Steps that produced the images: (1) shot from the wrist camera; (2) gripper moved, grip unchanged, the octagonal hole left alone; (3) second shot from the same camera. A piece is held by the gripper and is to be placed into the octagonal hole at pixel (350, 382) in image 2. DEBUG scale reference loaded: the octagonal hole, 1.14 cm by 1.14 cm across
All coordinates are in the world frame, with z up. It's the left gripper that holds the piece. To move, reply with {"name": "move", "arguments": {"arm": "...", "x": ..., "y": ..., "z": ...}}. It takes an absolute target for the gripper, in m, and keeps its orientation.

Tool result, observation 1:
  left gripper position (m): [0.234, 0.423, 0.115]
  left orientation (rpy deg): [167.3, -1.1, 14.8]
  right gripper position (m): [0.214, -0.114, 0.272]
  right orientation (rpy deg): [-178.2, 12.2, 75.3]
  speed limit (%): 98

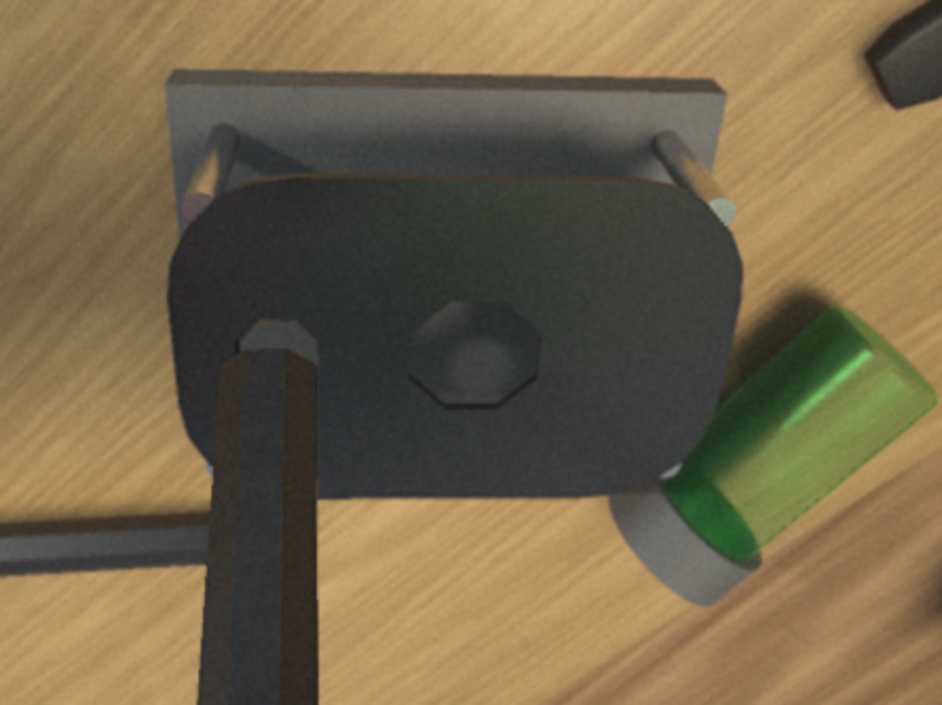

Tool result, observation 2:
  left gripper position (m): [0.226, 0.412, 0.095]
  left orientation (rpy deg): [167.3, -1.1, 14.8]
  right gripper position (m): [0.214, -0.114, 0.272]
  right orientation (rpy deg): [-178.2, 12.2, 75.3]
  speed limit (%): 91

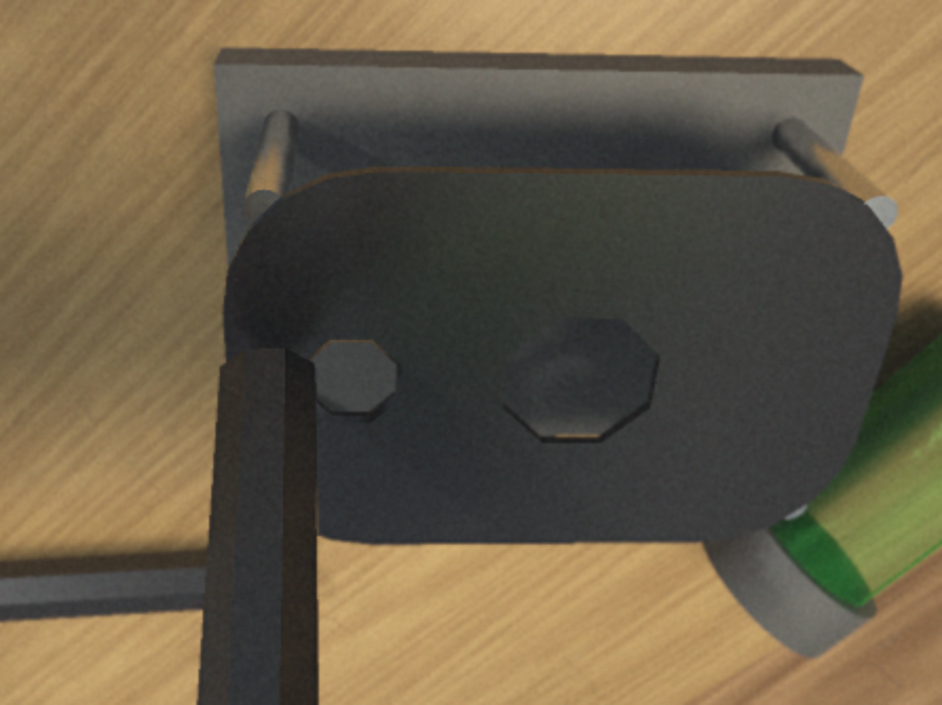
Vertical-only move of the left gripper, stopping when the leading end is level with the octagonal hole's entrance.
{"name": "move", "arguments": {"arm": "left", "x": 0.226, "y": 0.412, "z": 0.087}}
